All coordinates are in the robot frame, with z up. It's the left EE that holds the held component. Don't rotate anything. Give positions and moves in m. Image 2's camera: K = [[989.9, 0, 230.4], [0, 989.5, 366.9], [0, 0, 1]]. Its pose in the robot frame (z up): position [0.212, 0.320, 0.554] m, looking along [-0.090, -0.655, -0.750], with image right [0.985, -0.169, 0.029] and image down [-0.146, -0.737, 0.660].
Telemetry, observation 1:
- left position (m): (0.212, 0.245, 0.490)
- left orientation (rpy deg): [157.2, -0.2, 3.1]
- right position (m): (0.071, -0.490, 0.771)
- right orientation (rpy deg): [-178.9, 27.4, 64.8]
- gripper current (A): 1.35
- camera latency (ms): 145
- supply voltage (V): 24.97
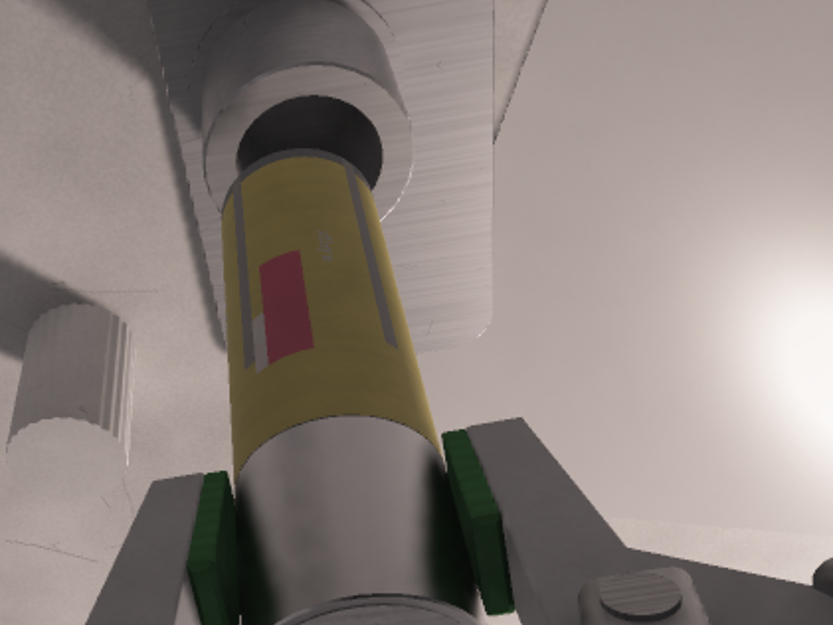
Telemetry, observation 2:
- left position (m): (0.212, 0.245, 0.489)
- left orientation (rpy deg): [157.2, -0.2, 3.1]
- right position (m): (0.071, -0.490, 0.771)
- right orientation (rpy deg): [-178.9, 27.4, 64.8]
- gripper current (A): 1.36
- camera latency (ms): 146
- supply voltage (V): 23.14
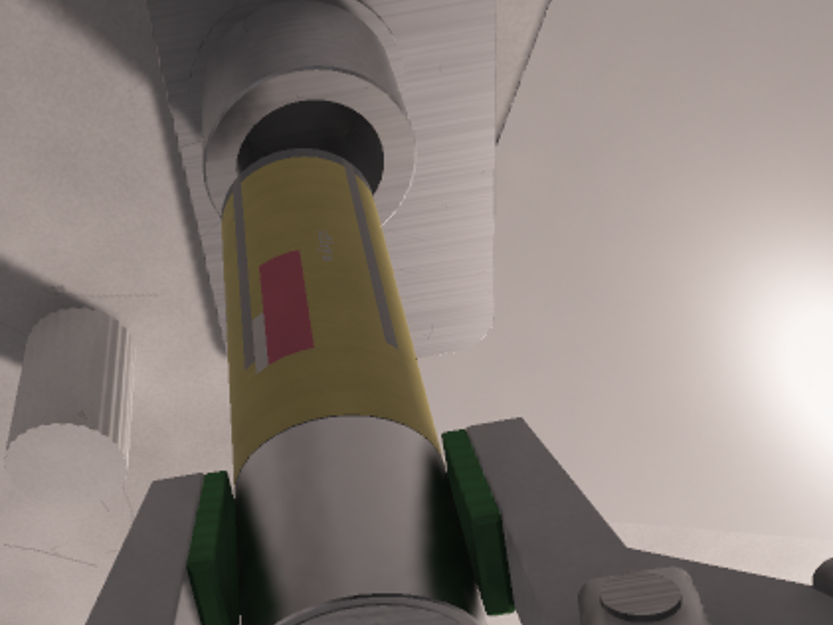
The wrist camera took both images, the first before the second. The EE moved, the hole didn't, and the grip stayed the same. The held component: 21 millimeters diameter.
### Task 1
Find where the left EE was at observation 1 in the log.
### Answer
(0.212, 0.245, 0.490)

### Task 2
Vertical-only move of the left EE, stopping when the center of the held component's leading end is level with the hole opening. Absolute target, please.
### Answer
(0.212, 0.245, 0.478)
